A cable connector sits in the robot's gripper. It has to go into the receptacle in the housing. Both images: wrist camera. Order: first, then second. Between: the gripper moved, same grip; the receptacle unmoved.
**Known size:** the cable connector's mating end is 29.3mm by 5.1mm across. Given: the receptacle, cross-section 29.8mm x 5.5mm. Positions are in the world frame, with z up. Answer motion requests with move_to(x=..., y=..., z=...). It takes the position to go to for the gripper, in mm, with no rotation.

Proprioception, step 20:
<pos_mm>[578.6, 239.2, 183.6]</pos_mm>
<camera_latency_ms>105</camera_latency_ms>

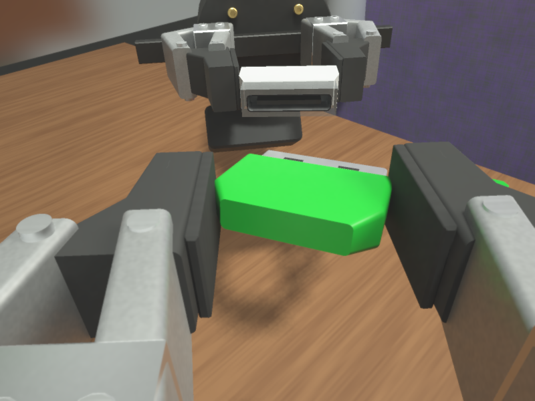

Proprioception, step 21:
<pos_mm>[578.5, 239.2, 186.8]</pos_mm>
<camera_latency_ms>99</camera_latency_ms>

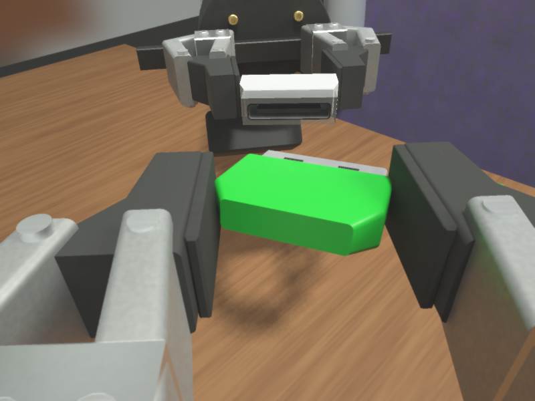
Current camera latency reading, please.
99 ms

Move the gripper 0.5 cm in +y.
move_to(x=578.5, y=244.2, z=186.8)
